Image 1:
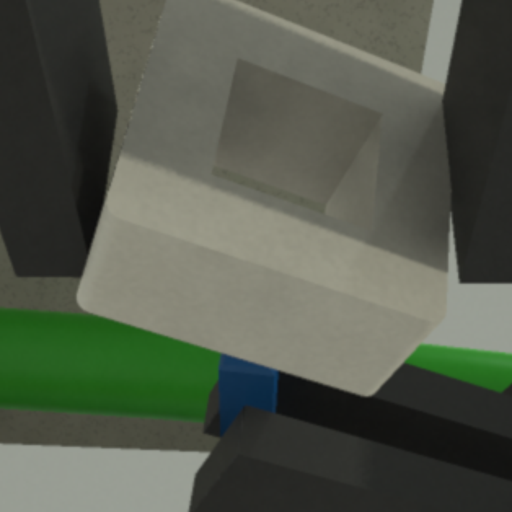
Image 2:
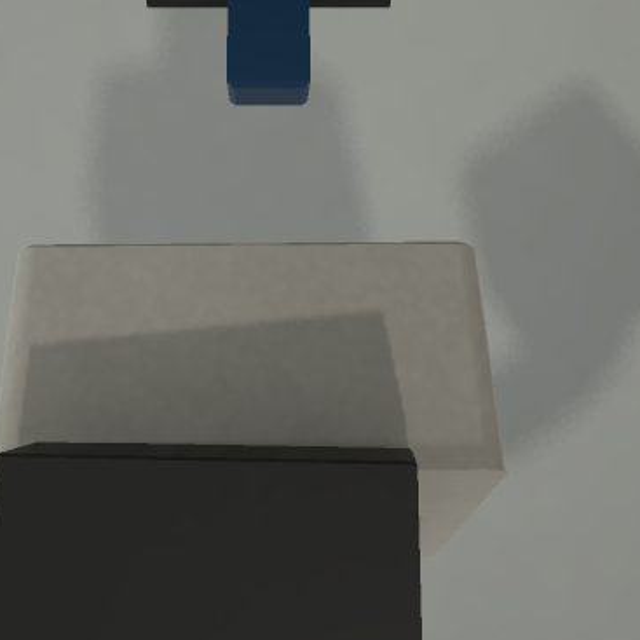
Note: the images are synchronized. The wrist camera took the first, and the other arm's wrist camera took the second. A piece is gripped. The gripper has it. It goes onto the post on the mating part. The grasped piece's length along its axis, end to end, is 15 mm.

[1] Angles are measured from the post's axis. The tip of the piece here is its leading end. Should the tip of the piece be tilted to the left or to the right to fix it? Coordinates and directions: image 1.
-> The tip should be tilted to the right.
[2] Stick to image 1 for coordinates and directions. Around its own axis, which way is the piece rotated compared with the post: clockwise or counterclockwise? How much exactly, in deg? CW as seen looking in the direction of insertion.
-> Clockwise, 1°
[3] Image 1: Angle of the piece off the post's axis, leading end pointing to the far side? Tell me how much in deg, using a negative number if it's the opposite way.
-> 3
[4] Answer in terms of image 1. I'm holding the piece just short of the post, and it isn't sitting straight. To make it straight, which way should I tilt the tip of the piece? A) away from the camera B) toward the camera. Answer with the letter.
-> B
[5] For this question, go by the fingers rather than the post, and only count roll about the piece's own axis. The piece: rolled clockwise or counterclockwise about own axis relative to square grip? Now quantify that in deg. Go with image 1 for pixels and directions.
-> Clockwise, 7°
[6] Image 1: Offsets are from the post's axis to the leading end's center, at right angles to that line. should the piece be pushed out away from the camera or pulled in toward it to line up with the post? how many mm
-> pulled in toward the camera, 2 mm
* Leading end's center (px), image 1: (252, 235)
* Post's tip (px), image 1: (249, 347)
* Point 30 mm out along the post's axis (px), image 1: (252, 171)
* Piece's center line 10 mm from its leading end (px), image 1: (284, 175)
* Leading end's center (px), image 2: (248, 324)
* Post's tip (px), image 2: (268, 97)
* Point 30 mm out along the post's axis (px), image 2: (268, 472)
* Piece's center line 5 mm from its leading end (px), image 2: (248, 386)
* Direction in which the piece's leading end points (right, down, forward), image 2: [-0.01, -0.84, 0.55]
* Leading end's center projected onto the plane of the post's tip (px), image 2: (249, 97)
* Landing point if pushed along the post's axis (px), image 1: (250, 336)
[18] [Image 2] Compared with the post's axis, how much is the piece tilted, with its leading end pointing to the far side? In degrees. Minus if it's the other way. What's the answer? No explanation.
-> 18
